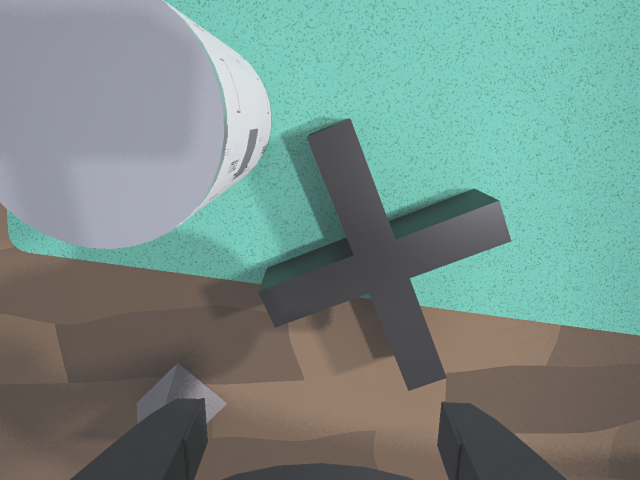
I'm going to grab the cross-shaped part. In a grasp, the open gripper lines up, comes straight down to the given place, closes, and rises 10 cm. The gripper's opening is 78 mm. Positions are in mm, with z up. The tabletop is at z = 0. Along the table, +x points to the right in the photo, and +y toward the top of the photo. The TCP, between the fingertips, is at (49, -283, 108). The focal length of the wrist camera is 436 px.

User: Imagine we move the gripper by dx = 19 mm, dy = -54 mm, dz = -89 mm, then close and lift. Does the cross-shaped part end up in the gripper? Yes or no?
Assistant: No
